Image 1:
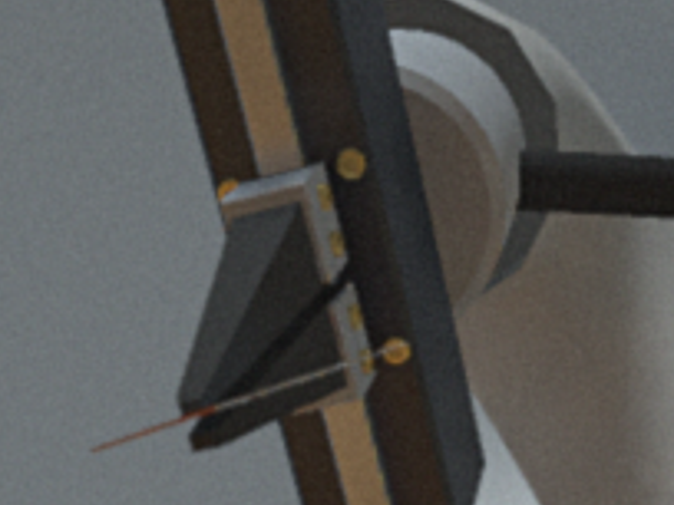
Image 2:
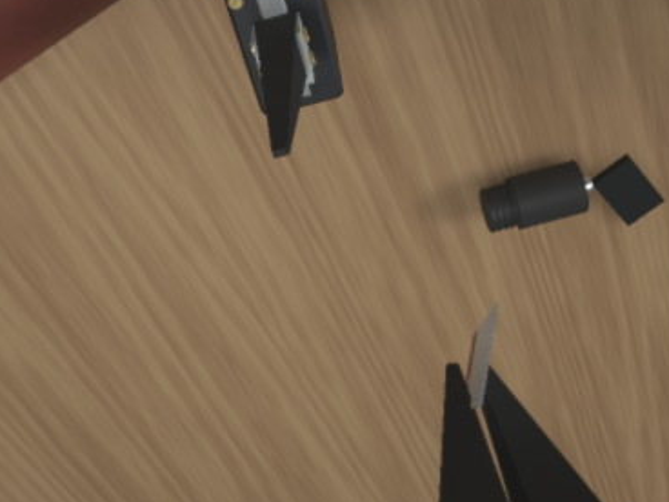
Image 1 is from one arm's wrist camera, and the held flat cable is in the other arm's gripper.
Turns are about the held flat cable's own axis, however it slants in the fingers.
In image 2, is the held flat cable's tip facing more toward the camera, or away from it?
Away
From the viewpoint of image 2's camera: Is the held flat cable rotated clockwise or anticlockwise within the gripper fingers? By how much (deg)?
Clockwise, 13 deg
